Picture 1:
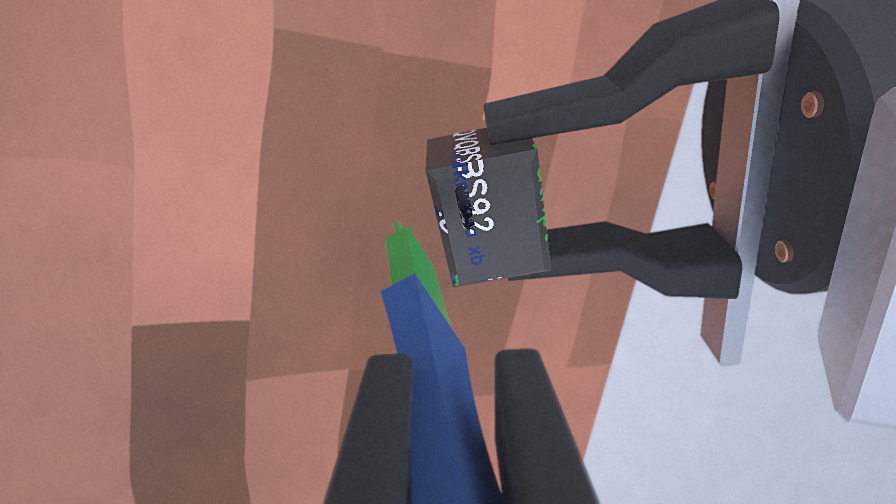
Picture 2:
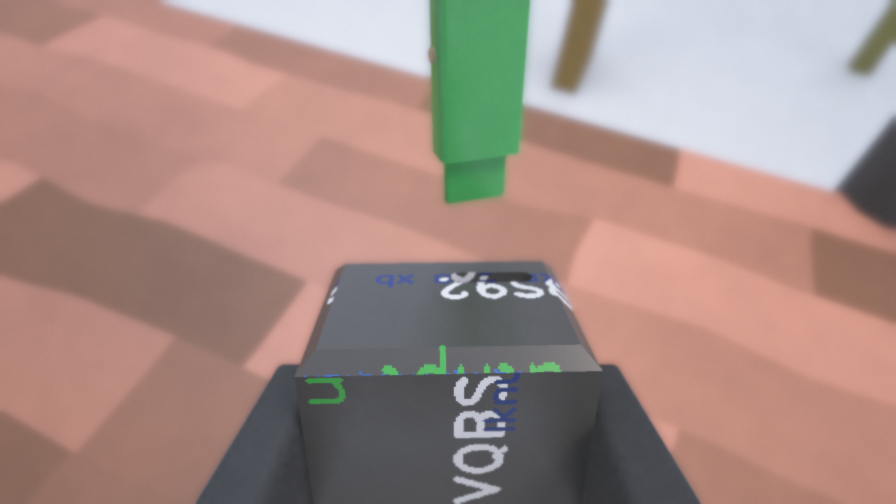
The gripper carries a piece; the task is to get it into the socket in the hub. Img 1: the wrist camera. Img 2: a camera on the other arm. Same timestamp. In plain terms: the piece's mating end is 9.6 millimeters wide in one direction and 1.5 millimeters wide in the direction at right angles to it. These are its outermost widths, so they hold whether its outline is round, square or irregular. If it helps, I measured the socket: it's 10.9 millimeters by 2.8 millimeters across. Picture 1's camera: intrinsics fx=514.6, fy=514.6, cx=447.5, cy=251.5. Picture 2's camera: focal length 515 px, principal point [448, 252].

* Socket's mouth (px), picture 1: [465, 207]
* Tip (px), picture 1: [406, 237]
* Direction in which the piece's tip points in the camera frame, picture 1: [-0.17, -0.48, 0.86]
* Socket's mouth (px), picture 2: [491, 277]
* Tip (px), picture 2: [474, 198]
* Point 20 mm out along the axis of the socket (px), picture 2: [497, 121]
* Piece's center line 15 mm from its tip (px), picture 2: [477, 97]
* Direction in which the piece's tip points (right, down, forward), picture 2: [0.00, 0.84, 0.55]
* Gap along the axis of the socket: 0.64 cm
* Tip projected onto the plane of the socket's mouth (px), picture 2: [473, 237]
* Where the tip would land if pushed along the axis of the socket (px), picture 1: [407, 223]
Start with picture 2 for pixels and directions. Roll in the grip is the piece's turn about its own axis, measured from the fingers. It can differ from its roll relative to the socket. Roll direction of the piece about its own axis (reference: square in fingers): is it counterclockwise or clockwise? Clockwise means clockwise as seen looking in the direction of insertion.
Counterclockwise
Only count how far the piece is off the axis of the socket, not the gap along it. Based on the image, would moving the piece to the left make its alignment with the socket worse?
Yes
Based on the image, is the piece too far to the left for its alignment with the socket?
Yes
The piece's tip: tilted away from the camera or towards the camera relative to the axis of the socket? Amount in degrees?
9 degrees away
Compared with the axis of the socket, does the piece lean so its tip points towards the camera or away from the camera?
Away
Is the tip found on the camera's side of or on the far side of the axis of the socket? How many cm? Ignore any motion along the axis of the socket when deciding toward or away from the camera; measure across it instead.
1.31 cm to the far side
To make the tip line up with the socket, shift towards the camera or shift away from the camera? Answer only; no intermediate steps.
Towards
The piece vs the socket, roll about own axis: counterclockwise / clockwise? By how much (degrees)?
16 degrees counterclockwise
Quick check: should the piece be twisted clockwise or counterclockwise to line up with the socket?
clockwise
